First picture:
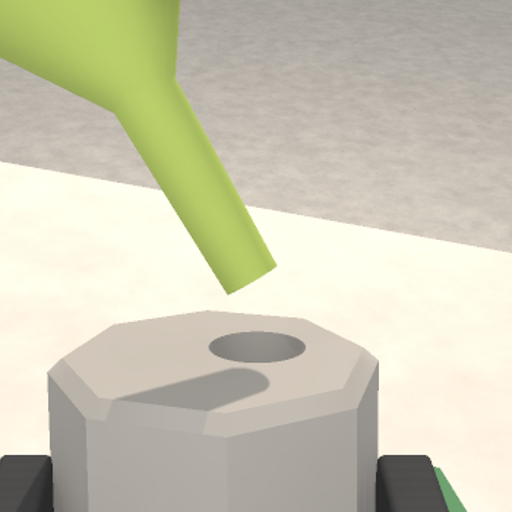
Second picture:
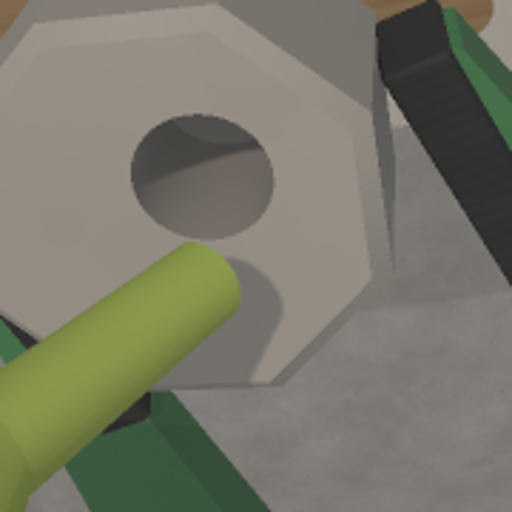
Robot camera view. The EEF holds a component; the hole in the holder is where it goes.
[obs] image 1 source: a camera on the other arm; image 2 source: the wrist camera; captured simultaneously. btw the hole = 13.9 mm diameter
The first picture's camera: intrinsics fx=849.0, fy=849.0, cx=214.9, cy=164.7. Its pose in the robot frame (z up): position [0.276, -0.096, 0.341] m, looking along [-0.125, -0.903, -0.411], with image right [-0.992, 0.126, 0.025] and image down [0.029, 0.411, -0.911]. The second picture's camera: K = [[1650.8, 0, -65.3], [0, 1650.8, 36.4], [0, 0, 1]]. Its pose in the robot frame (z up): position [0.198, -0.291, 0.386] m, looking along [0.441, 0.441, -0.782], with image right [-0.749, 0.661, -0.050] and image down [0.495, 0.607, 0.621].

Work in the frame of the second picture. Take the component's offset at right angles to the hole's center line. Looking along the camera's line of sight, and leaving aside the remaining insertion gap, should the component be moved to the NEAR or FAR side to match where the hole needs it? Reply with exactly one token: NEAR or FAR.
NEAR

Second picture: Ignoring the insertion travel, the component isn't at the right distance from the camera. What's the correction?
Bring it closer to the camera.

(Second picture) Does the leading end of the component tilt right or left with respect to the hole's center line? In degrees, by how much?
30° right

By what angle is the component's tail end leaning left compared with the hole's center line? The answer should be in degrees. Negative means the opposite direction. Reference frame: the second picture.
30

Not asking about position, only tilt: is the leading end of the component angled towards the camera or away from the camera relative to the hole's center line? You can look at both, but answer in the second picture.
Towards

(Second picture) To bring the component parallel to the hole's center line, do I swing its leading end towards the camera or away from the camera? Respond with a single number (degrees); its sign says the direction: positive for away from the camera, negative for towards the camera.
11
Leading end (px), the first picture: [252, 280]
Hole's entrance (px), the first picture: [257, 346]
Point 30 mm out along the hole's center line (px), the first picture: [255, 137]
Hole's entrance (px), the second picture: [201, 178]
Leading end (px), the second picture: [206, 279]
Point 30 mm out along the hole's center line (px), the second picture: [161, 354]
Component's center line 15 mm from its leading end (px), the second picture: [101, 362]
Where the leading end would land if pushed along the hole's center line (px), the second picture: [218, 220]
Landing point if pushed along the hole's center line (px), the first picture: [253, 357]
